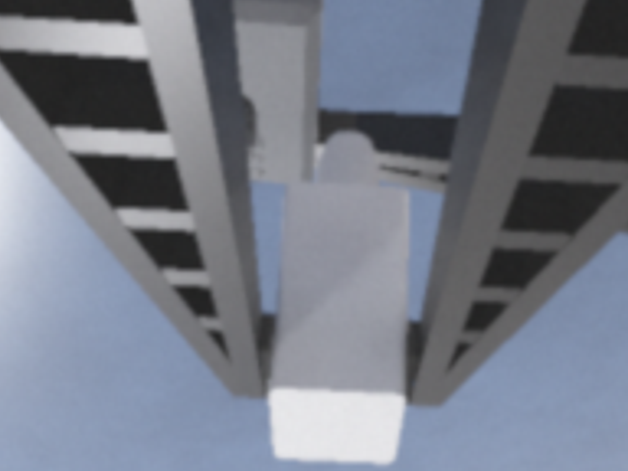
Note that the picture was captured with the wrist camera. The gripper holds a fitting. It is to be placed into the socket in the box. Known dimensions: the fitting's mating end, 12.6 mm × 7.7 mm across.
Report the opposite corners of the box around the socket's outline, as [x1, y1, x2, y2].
[182, 88, 256, 155]
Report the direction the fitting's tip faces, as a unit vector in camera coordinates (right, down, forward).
[0.02, -0.92, 0.40]
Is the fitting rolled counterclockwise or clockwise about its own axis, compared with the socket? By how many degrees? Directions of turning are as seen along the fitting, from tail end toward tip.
Counterclockwise, 1°
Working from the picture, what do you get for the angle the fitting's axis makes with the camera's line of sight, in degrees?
55°
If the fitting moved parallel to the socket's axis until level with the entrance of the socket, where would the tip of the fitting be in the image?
(349, 139)
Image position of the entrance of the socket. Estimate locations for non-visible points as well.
(220, 123)
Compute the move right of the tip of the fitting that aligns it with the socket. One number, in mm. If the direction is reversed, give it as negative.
-16.1
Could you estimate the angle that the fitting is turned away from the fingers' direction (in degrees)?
84°
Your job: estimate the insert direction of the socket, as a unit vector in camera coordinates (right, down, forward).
[0.02, -0.92, 0.40]
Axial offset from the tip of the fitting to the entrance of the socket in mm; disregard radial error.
1.9 mm
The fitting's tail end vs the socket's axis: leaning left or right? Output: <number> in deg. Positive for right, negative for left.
0
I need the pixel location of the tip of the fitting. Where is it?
(348, 152)
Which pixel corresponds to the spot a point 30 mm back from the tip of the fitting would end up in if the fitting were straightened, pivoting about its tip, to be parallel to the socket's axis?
(338, 370)
